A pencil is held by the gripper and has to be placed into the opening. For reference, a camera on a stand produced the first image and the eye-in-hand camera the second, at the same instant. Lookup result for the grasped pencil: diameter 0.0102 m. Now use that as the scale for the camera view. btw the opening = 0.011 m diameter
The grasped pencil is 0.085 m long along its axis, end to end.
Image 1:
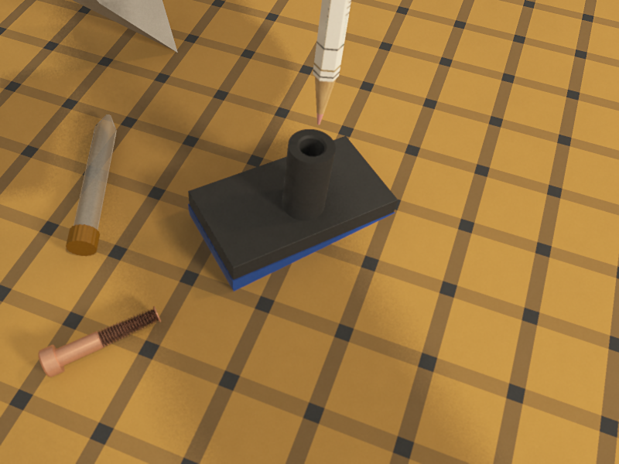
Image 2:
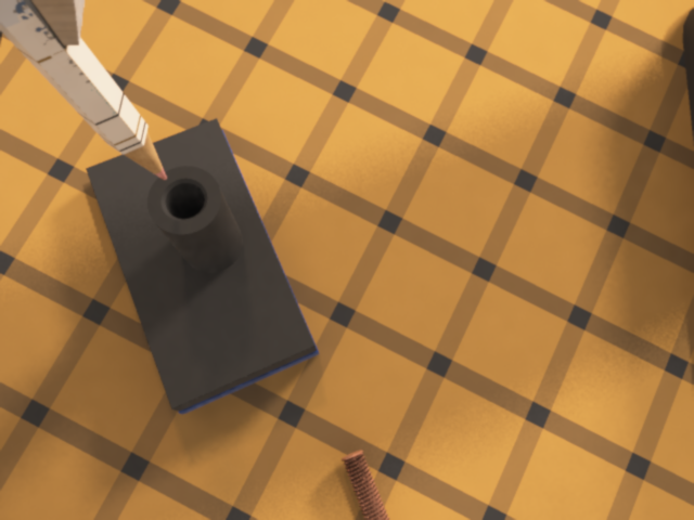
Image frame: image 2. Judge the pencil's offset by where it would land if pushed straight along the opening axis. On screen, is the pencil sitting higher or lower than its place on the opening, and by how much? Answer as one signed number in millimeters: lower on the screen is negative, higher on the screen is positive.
+2 mm

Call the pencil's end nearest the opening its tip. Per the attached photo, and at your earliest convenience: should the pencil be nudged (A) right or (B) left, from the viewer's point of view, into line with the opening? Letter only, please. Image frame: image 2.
A

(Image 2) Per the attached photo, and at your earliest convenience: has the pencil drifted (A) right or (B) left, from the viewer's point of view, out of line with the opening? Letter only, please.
B

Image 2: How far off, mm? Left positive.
3 mm

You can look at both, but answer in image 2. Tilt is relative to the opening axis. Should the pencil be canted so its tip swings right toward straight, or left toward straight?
Left

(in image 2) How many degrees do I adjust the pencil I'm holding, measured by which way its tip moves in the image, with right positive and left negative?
-5°
